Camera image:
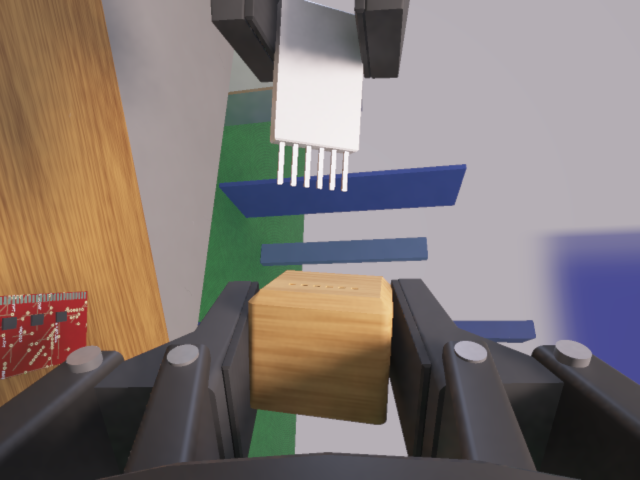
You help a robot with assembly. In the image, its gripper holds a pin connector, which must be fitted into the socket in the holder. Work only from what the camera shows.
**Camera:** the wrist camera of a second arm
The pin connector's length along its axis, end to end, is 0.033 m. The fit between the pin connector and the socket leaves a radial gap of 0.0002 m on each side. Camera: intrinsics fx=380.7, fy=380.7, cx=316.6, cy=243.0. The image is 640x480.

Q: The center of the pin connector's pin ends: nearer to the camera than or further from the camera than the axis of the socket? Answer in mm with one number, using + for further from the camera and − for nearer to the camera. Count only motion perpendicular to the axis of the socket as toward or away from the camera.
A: -3.1
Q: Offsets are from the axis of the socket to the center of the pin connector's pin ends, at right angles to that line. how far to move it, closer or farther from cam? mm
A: farther, 3.1 mm
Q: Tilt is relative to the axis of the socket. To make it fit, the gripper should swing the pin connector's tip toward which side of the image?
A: Right
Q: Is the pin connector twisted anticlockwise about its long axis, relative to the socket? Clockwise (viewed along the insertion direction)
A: yes
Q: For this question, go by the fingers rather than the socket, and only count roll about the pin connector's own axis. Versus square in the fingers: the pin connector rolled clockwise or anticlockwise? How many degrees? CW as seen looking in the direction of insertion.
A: anticlockwise, 31 deg
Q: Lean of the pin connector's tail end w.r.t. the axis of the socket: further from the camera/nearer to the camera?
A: further
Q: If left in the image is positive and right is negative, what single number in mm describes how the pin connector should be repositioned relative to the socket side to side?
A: -2.5 mm
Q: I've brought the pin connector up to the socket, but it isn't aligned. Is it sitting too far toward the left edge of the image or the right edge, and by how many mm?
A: The left edge, 2.5 mm
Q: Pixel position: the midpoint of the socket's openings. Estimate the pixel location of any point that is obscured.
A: [323, 286]
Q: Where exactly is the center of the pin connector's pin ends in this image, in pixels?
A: [312, 187]
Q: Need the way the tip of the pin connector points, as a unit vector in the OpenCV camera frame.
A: [-0.06, 1.00, 0.01]
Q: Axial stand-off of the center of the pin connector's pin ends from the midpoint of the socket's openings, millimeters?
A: 19.4 mm
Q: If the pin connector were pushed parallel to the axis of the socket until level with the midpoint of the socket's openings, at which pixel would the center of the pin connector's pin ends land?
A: [310, 289]
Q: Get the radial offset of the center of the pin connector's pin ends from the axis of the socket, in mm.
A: 4.0 mm
